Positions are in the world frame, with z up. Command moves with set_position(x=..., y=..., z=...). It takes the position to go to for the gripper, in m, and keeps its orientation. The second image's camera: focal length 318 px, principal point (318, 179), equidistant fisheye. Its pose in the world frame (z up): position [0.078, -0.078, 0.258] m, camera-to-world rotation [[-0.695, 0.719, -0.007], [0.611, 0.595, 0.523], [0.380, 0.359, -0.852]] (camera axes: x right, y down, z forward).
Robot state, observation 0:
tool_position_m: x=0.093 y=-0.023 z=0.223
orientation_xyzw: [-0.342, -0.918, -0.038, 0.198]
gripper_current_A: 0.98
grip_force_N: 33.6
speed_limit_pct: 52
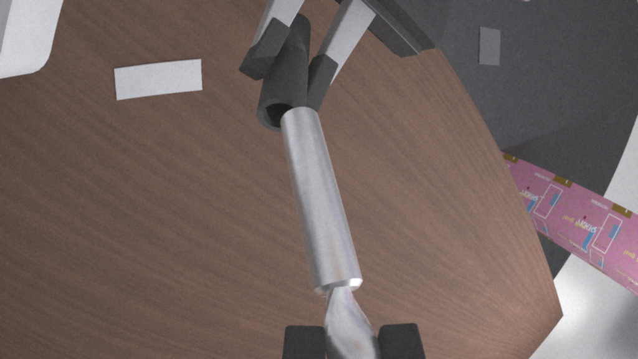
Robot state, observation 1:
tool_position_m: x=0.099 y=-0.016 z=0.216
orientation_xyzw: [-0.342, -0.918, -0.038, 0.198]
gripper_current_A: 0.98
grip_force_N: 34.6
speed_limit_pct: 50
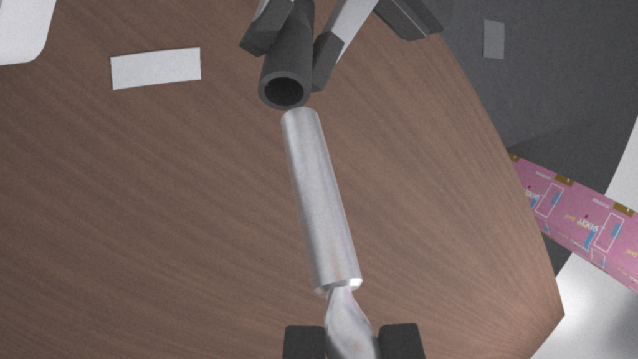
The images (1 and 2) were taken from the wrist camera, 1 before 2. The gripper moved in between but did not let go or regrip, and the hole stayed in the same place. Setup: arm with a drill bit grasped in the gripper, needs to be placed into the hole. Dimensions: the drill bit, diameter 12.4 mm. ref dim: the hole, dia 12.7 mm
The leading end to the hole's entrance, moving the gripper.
set_position(x=0.097, y=-0.025, z=0.214)
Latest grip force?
34.6 N
